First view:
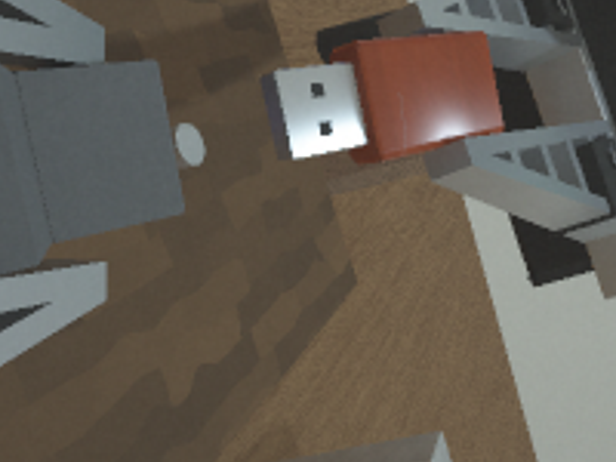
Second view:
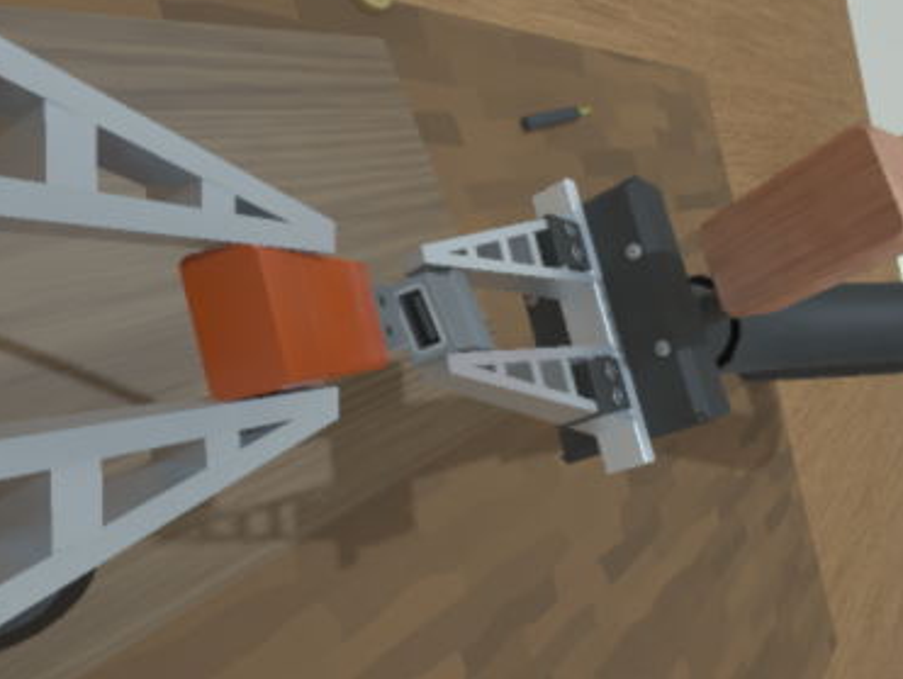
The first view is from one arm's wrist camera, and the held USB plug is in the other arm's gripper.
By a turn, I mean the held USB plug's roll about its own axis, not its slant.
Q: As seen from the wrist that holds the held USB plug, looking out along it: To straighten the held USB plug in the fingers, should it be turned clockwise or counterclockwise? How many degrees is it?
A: 12° clockwise
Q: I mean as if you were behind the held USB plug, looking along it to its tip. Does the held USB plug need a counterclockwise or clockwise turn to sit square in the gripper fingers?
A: Clockwise
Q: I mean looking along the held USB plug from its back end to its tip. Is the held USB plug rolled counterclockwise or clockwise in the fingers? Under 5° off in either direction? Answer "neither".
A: Counterclockwise
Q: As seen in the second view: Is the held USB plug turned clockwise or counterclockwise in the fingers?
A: Counterclockwise
